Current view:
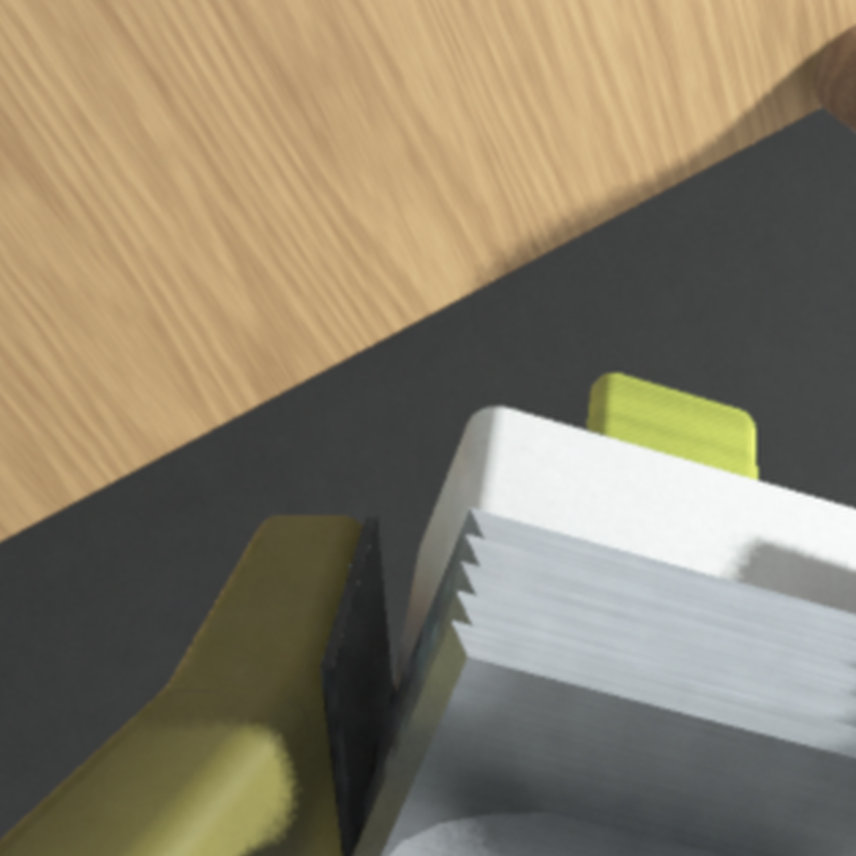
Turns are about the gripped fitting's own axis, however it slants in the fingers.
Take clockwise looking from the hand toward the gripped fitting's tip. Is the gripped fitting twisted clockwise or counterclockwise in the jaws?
Clockwise
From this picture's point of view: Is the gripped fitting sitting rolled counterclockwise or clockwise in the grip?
Clockwise
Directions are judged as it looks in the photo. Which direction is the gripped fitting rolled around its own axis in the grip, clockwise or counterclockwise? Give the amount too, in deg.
Clockwise, 20.3 degrees
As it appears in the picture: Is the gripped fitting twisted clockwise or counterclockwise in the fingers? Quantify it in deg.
Clockwise, 20.3 degrees
